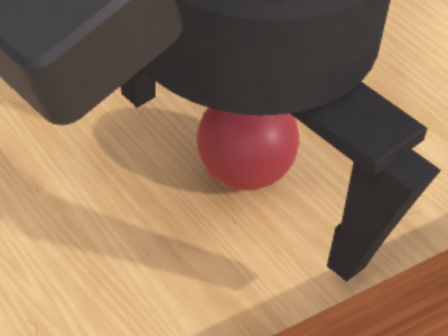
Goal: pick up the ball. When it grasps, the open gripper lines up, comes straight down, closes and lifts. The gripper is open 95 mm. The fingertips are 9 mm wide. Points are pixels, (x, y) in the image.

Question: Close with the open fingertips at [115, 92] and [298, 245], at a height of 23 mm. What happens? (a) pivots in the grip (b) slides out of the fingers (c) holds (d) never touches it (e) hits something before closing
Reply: d
